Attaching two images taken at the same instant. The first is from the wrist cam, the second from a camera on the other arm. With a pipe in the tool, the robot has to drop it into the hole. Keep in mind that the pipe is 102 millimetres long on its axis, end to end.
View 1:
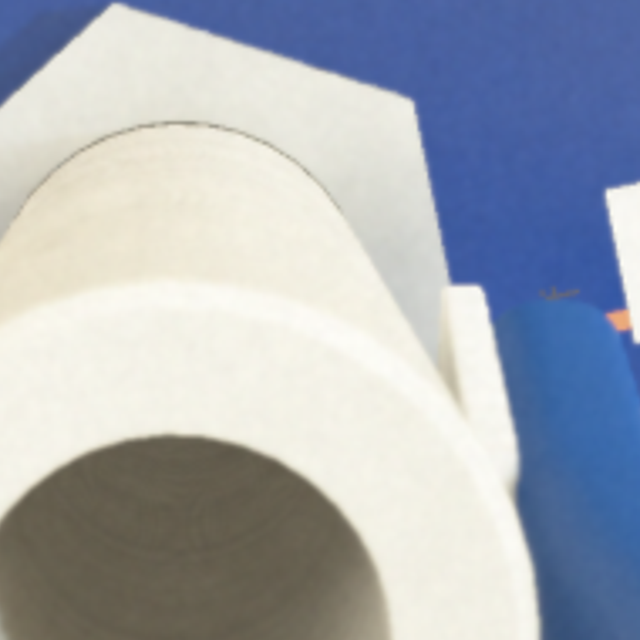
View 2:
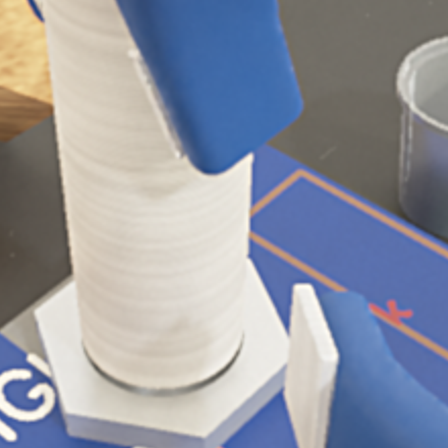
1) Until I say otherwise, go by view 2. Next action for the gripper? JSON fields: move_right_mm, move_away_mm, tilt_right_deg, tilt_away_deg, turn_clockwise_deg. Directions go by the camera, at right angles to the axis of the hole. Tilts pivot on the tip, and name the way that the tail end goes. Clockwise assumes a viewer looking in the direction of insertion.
{"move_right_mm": 0.0, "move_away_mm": 0.0, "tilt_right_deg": 0, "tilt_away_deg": 0, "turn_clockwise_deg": 0}
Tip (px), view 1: [179, 314]
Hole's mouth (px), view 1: [180, 310]
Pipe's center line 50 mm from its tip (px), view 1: [178, 426]
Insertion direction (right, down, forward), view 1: [-0.01, -0.13, 0.99]
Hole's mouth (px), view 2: [162, 331]
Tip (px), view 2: [161, 323]
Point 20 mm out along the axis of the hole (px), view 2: [159, 251]
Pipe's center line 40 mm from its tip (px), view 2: [155, 146]
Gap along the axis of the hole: 2 mm
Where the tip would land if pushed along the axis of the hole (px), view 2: [162, 331]
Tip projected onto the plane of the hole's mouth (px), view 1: [179, 311]
